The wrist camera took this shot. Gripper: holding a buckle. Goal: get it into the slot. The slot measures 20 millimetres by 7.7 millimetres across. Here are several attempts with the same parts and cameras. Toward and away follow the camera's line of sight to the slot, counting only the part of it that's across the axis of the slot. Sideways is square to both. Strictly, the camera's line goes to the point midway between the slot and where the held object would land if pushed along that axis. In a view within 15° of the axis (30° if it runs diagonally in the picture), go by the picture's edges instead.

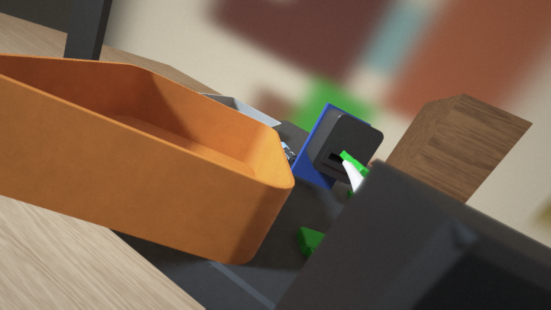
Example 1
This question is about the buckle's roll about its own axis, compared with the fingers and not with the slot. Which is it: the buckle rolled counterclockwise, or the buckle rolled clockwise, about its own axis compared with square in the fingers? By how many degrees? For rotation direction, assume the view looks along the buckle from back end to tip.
clockwise, 12°

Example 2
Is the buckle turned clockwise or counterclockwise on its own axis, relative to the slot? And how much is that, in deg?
clockwise, 13°

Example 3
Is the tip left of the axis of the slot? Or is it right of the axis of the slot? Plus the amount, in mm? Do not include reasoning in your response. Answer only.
right, 3.9 mm

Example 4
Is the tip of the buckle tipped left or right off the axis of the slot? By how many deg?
0°

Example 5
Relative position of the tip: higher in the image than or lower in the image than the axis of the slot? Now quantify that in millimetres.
higher, 7.7 mm

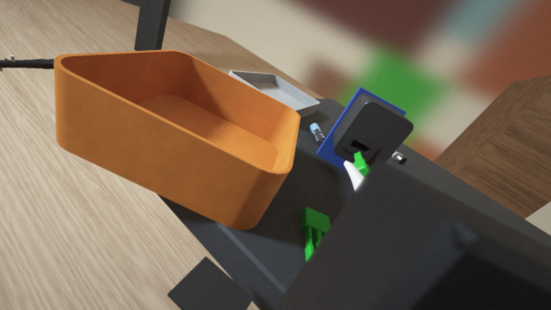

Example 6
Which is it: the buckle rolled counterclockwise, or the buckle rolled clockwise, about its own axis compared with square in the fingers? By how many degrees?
clockwise, 30°

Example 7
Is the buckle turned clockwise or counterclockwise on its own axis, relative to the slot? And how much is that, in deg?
clockwise, 29°

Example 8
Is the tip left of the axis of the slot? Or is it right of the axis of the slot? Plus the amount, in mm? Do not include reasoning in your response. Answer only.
left, 3.0 mm

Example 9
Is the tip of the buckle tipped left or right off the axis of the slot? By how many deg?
right, 1°

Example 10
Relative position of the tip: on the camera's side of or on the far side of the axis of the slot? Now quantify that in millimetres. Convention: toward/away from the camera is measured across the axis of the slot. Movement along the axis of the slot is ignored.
far side, 2.9 mm

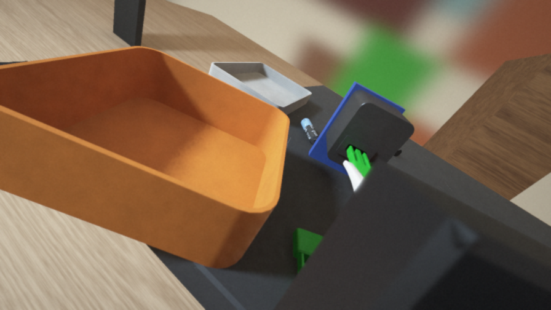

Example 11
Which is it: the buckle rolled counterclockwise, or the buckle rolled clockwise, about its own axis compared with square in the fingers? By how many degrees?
0°

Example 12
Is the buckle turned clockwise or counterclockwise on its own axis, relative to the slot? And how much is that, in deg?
0°

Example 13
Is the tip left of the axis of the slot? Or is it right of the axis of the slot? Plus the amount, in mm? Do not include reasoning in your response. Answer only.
0.0 mm

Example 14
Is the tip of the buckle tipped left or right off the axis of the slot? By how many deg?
0°

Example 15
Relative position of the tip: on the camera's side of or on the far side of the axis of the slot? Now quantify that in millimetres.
0.0 mm

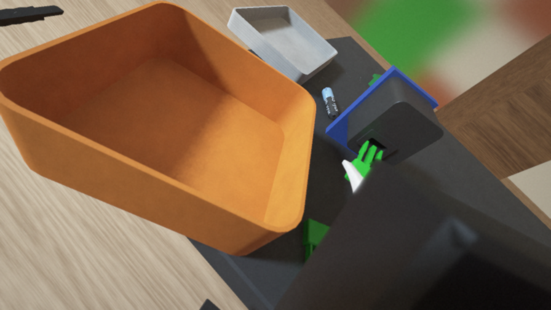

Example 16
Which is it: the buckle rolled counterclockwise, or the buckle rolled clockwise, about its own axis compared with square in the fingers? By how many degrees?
0°

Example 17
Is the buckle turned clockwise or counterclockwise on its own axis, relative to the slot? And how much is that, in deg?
counterclockwise, 9°

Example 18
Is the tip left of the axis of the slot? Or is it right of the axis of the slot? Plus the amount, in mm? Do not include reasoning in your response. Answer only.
left, 3.4 mm

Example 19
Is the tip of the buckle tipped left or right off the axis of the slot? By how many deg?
right, 14°

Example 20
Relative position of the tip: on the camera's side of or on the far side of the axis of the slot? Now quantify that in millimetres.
camera's side, 3.5 mm

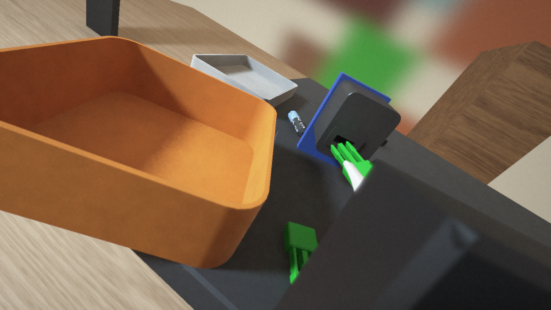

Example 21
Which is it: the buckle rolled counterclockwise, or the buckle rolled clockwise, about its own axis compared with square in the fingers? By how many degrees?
counterclockwise, 32°

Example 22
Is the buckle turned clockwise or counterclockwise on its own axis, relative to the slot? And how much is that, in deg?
counterclockwise, 32°

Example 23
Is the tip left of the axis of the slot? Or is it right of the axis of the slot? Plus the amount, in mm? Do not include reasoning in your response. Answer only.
left, 5.1 mm

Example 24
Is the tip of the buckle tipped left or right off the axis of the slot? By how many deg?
left, 14°

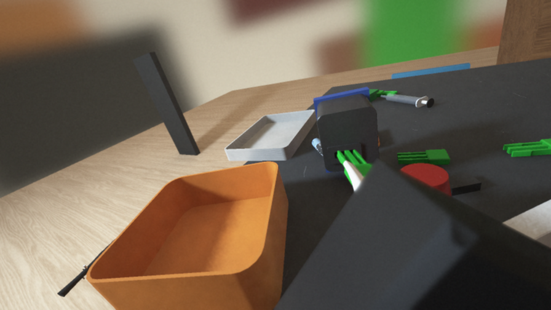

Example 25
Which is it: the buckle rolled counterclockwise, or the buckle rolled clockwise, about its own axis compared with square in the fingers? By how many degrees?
counterclockwise, 29°

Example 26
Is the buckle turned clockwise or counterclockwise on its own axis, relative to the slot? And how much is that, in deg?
clockwise, 12°

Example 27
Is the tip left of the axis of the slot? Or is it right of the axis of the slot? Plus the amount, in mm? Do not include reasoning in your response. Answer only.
right, 1.6 mm

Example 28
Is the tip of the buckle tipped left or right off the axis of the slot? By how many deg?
left, 12°

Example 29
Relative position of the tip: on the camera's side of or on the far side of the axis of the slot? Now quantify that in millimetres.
camera's side, 6.9 mm

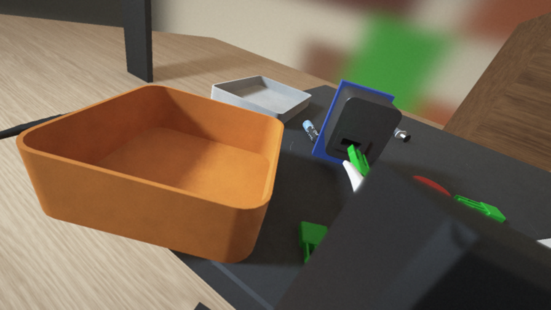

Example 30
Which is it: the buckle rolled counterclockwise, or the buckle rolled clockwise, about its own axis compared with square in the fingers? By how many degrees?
clockwise, 14°

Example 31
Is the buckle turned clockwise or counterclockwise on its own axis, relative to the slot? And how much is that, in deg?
clockwise, 24°

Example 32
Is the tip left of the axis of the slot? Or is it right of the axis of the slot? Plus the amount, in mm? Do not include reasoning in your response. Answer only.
right, 2.3 mm

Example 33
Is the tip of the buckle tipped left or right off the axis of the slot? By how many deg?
0°

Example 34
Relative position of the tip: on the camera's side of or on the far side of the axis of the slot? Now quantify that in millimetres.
far side, 1.8 mm

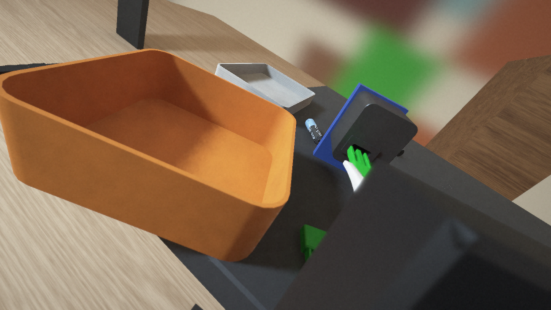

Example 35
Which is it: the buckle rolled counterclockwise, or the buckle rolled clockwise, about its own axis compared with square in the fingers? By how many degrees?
0°

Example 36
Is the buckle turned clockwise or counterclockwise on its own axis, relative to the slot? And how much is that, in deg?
0°

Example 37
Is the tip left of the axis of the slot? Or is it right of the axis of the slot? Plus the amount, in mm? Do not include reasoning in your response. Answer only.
left, 3.5 mm

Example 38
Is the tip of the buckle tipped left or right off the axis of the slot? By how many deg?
0°

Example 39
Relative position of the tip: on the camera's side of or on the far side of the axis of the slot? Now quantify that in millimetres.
camera's side, 4.0 mm
